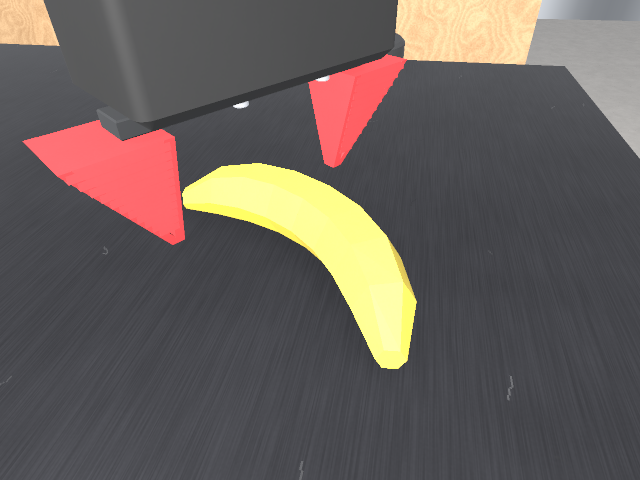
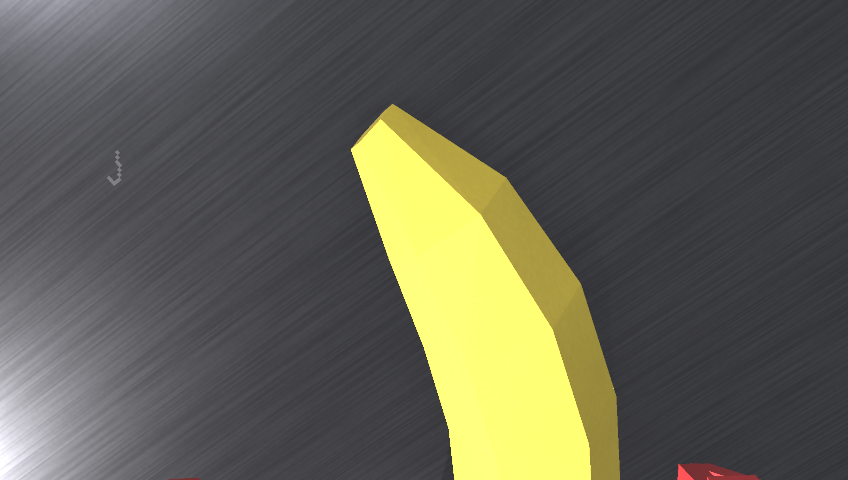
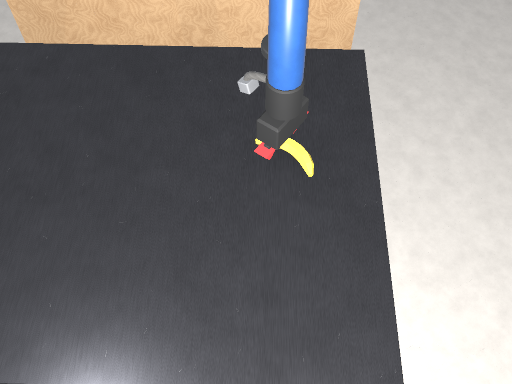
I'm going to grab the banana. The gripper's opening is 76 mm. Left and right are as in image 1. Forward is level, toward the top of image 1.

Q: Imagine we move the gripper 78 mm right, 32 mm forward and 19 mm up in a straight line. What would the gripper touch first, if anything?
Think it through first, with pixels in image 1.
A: Path of the gripper's tip: [263, 196] to [443, 119]
Height above the table: 25 mm to 44 mm
Nothing is in the way.
Answer: Nothing
